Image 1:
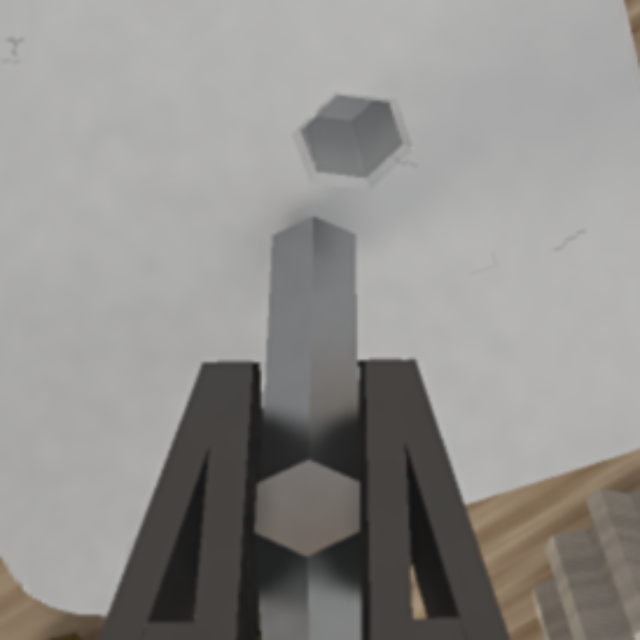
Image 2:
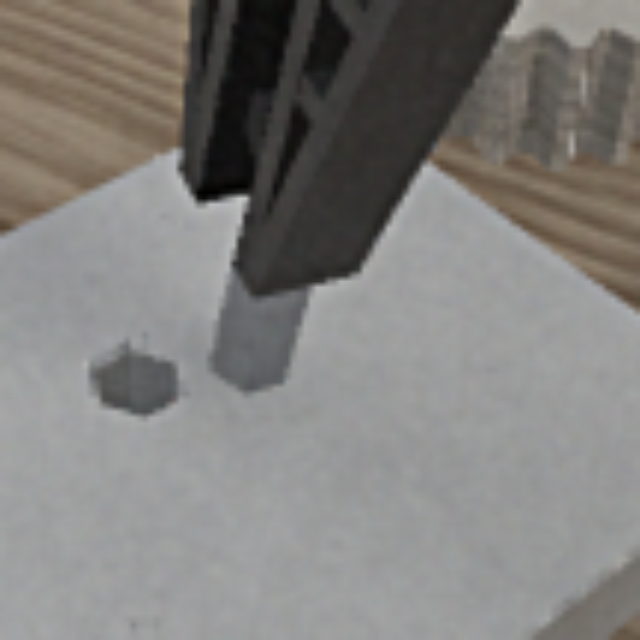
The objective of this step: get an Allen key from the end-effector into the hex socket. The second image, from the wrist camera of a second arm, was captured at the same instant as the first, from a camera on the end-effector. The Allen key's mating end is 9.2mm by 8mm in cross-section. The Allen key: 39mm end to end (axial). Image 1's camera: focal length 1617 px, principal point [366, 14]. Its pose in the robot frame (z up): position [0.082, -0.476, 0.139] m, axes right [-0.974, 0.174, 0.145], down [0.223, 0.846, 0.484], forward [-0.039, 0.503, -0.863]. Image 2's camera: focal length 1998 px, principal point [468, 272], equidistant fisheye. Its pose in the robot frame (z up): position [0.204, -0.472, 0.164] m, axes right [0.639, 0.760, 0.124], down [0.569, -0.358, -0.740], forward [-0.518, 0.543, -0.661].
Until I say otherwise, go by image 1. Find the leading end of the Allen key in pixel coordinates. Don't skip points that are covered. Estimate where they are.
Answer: [314, 248]
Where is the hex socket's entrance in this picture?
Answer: [353, 141]
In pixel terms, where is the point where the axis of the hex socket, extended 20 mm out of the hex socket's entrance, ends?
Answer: [386, 274]
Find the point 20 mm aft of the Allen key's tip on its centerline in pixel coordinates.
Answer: [311, 405]
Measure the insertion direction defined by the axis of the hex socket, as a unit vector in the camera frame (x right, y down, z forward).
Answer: [-0.15, -0.48, 0.86]
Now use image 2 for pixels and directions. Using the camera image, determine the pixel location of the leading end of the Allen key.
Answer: [247, 364]
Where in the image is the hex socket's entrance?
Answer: [138, 378]
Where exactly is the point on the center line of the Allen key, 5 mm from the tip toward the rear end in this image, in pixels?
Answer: [256, 333]
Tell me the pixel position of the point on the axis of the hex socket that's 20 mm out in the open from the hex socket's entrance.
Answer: [141, 235]
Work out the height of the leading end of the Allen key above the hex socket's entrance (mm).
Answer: 1.7
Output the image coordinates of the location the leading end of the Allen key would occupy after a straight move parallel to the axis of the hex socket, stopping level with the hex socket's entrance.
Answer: [247, 375]
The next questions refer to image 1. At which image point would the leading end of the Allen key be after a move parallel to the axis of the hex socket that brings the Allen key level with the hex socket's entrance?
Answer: [312, 238]
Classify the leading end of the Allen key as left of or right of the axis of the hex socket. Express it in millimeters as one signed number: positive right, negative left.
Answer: -5.8
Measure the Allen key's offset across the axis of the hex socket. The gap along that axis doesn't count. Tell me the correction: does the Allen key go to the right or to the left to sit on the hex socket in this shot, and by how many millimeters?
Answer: To the right, 5.8 millimeters
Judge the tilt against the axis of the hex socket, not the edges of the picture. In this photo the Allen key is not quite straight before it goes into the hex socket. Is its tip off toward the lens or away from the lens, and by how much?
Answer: Toward the lens, 3°
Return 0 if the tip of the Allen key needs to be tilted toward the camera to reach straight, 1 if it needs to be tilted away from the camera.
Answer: 1
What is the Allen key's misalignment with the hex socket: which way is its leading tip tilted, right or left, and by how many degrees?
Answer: Right, 8 degrees
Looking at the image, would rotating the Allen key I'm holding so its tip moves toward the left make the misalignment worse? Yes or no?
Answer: No
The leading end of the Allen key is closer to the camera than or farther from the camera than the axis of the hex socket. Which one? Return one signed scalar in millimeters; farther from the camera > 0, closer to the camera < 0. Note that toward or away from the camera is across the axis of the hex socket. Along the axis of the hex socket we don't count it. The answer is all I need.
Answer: 10.0
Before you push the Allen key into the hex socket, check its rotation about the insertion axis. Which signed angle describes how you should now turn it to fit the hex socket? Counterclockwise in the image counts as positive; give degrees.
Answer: +15°
